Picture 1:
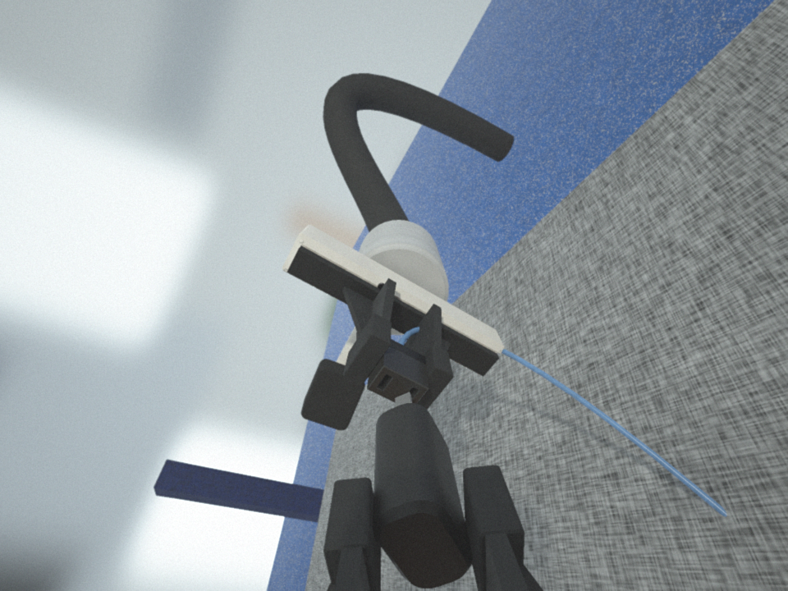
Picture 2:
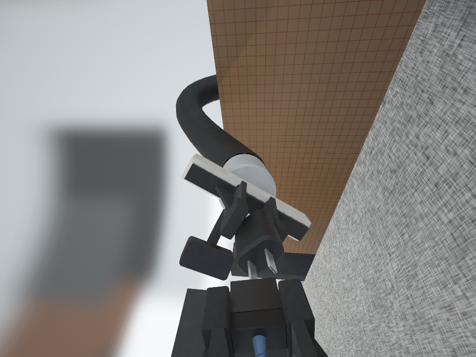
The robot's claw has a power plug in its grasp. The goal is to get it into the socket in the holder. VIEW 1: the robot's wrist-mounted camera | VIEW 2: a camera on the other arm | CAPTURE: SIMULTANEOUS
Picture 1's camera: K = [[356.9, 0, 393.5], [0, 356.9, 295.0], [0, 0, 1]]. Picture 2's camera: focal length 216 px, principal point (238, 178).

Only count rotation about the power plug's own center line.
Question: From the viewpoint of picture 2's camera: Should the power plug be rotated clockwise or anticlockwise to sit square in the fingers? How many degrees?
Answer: 20° anticlockwise
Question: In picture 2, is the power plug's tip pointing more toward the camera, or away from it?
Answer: toward
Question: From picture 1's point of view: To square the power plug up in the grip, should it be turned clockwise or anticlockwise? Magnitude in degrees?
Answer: 20° clockwise
